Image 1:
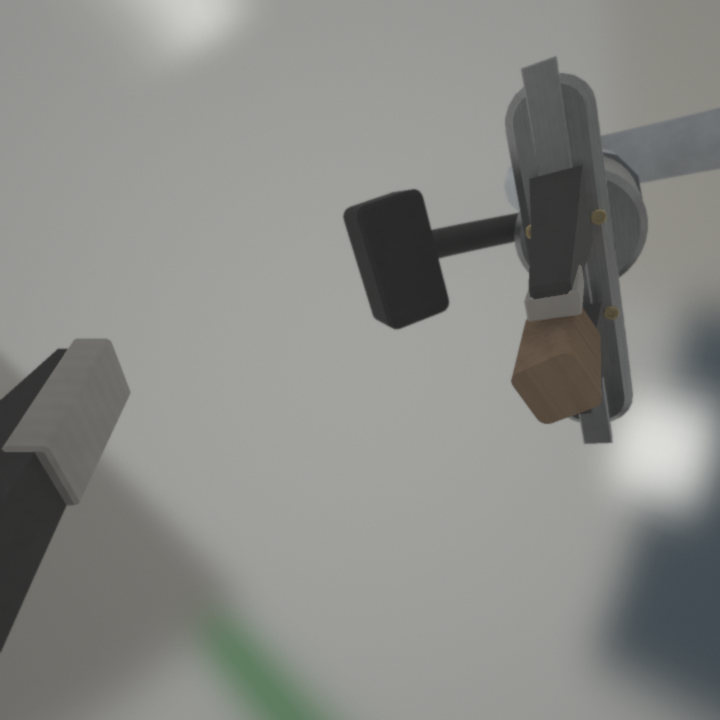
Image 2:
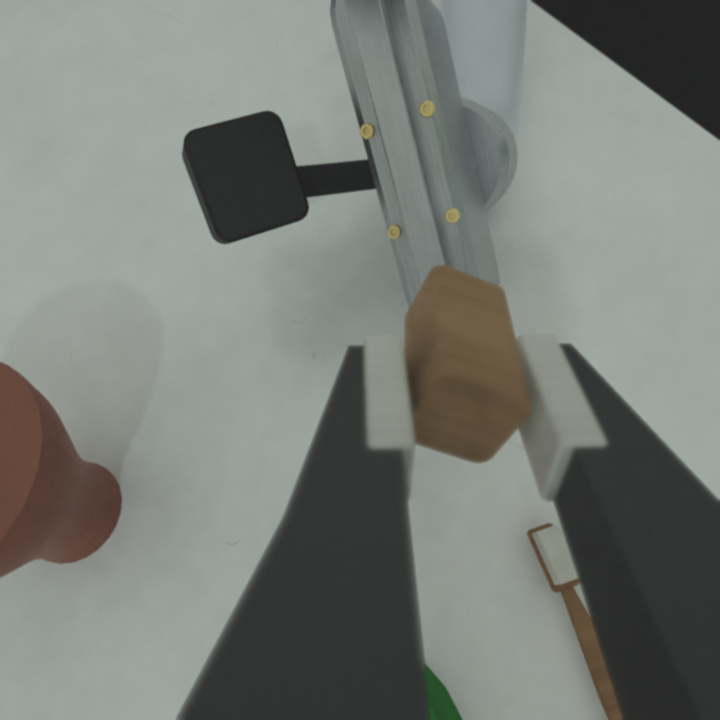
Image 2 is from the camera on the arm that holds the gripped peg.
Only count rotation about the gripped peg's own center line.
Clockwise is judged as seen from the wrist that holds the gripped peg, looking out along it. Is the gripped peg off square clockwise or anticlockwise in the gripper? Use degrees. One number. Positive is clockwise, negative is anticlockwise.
21.1
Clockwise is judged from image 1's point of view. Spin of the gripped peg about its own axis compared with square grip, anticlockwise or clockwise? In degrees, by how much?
21.1° anticlockwise
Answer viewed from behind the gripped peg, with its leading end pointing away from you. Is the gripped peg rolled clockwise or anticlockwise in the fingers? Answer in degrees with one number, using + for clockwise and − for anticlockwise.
21.1
